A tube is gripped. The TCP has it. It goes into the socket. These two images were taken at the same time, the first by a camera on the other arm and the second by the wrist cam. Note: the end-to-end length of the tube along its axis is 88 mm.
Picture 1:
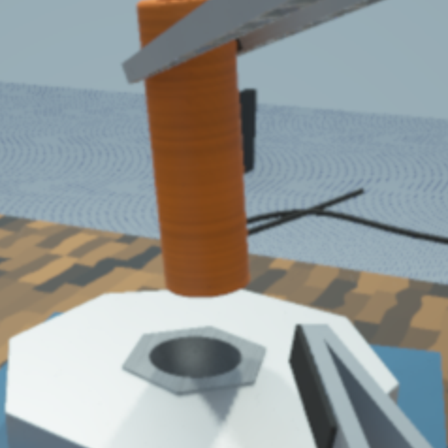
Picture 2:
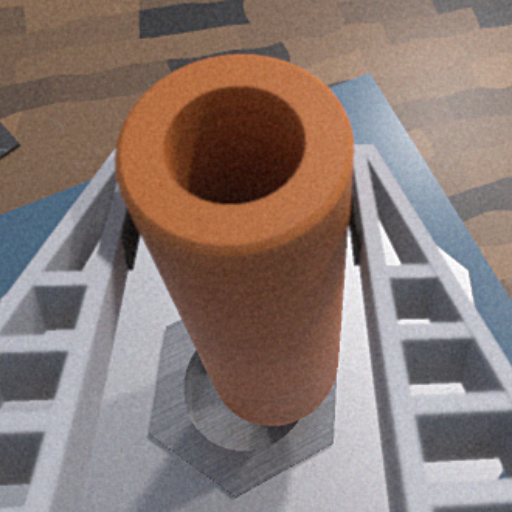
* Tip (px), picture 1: [207, 281]
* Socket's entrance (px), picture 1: [195, 356]
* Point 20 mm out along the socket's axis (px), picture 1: [196, 300]
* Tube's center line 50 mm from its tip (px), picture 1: [194, 129]
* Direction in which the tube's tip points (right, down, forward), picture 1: [0.09, 0.91, 0.41]
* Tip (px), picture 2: [275, 358]
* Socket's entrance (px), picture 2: [247, 382]
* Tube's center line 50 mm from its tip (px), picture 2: [258, 269]
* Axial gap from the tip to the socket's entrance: 24.6 mm
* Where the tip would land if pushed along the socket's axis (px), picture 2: [274, 380]
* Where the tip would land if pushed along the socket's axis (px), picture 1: [206, 349]
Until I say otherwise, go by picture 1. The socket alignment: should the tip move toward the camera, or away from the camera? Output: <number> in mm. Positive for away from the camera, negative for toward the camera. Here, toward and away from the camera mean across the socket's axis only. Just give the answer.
-5.4
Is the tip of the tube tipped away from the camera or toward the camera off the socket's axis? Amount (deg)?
0 degrees
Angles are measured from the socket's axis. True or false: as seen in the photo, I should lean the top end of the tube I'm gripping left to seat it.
False
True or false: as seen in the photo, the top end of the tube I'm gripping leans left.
True
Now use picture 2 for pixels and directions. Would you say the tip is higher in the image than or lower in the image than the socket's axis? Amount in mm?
Higher, 0.7 mm
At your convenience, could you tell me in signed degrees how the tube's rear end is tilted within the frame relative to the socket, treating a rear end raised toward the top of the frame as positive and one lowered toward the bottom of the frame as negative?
+4°
